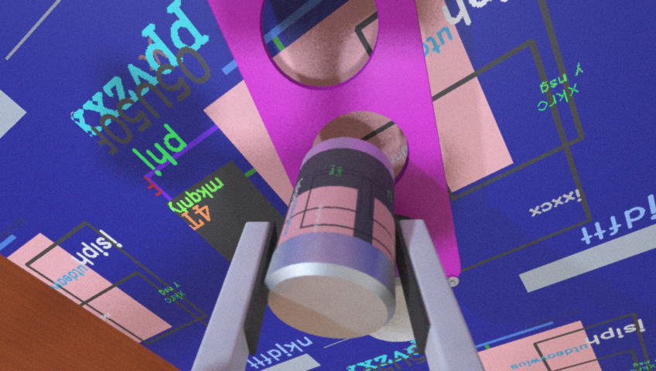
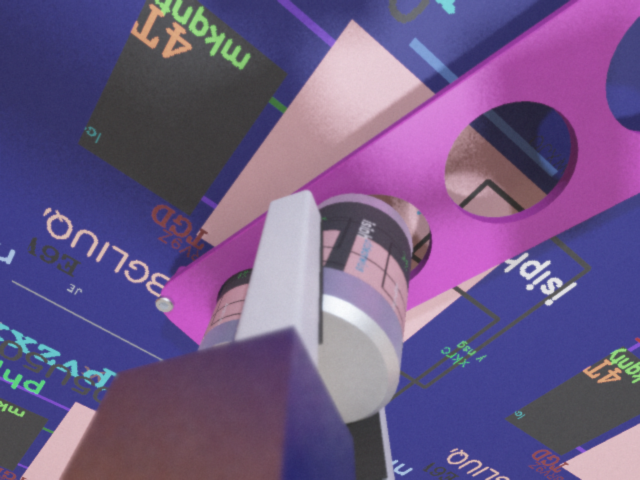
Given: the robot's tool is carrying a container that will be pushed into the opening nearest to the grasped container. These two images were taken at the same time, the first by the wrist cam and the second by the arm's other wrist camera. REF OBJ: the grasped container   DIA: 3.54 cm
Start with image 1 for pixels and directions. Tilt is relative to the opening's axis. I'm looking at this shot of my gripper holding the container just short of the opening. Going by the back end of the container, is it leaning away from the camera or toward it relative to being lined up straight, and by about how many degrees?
Away from the camera, 8.9°

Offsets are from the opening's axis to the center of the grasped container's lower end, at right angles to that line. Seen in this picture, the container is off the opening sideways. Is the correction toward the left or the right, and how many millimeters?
Toward the right, 5.2 mm

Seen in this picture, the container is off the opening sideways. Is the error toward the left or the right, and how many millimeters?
Toward the left, 5.2 mm

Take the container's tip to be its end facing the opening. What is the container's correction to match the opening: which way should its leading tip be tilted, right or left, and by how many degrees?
Left, 7.1 degrees

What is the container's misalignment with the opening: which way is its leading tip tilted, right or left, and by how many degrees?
Right, 7.1 degrees

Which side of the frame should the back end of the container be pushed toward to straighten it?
Right

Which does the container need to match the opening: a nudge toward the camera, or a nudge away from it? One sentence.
It needs a nudge toward the camera.

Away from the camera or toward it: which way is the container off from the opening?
away
